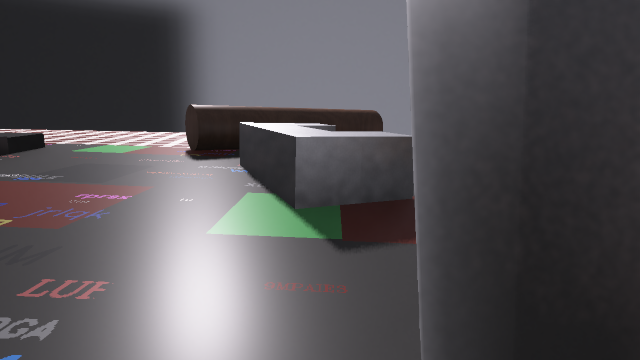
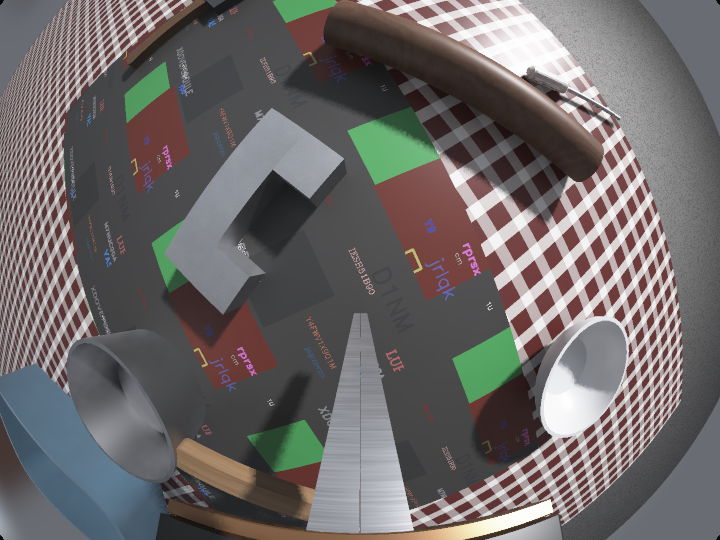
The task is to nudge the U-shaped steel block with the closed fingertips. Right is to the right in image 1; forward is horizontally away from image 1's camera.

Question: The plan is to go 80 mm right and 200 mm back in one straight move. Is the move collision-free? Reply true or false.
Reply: false
